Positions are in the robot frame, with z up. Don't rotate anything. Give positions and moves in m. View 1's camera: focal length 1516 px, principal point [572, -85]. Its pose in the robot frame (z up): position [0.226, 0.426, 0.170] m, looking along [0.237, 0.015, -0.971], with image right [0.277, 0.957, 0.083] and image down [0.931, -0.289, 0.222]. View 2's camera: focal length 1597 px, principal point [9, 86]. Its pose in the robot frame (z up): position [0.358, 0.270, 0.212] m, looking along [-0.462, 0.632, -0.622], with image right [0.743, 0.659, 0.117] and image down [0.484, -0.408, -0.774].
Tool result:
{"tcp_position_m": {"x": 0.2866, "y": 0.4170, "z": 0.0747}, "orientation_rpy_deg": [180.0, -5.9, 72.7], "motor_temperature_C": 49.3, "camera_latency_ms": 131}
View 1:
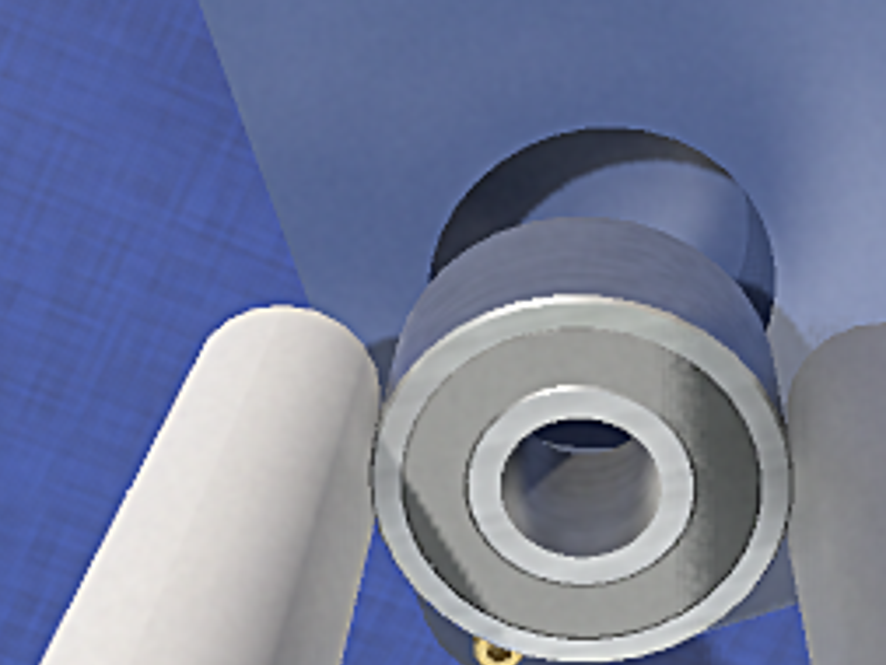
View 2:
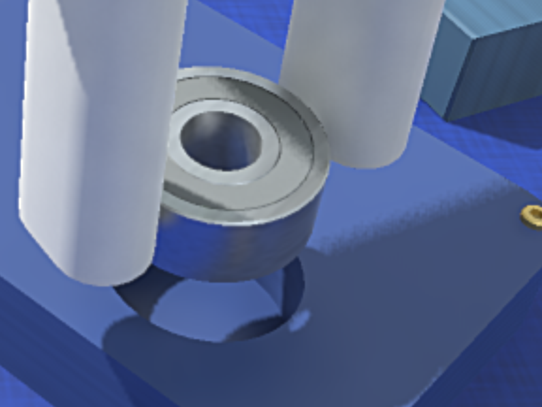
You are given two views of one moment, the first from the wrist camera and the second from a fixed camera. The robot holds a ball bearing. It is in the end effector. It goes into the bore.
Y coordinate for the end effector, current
0.4170

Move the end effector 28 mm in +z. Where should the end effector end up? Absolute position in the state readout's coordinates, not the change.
{"x": 0.2866, "y": 0.4170, "z": 0.1027}
